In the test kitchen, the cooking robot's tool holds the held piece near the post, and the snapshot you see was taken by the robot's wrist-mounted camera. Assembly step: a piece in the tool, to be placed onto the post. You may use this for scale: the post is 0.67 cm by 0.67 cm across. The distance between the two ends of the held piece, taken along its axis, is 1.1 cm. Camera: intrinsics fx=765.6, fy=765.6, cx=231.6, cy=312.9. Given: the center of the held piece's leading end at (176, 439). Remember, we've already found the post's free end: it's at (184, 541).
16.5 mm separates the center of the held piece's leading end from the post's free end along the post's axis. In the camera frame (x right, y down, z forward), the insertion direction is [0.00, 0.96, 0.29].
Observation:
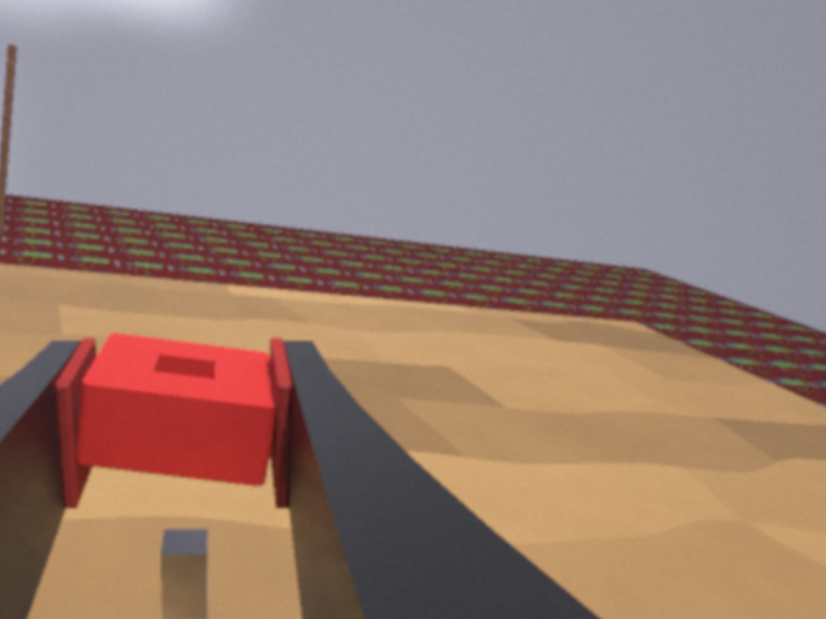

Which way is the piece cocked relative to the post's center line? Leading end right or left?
left
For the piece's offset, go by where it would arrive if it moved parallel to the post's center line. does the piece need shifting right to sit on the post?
yes
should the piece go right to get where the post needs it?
yes
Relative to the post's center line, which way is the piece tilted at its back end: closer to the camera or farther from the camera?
farther
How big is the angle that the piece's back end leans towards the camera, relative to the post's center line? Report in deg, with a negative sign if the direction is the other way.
-3
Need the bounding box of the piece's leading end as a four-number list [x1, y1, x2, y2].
[73, 399, 265, 488]
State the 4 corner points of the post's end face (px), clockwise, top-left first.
(164, 528), (207, 528), (206, 554), (160, 554)
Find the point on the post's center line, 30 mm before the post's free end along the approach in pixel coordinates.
(180, 351)
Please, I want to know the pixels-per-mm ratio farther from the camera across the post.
3.8
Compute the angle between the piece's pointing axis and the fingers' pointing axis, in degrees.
92°
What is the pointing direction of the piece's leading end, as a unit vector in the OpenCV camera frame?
[-0.13, 0.96, 0.23]
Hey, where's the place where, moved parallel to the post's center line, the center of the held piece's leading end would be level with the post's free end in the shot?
(178, 539)
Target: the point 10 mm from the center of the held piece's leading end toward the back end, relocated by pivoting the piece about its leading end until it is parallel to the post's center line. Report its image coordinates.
(175, 374)
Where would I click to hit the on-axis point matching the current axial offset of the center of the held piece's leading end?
(182, 440)
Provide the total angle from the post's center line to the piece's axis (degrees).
8°
